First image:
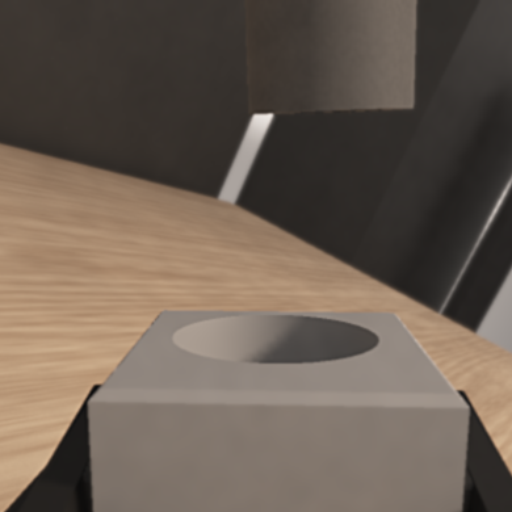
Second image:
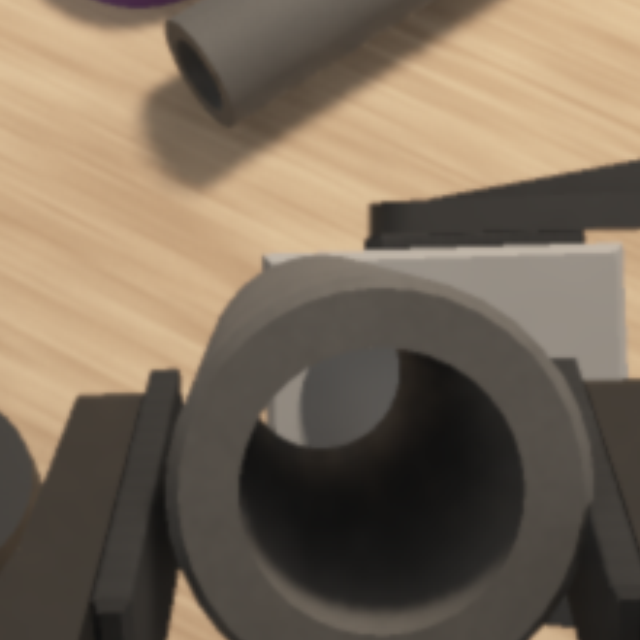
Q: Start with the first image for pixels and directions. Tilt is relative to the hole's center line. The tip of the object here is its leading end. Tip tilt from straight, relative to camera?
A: 3.2° away from the camera.
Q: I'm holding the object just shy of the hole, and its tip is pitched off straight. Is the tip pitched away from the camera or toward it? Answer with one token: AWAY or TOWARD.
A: AWAY
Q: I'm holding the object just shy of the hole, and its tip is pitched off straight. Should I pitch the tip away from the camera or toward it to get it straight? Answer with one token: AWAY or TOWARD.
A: TOWARD
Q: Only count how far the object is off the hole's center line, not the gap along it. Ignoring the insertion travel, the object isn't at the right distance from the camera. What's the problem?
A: It's too far from the camera.
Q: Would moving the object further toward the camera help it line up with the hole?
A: Yes
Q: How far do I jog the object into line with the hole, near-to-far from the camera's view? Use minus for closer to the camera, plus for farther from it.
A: -10.7 mm
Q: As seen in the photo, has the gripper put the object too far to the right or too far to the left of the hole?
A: It has put it too far to the right.
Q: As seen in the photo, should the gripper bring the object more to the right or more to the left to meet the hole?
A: It should bring it more to the left.
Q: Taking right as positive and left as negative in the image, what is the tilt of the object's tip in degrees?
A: 2.0°
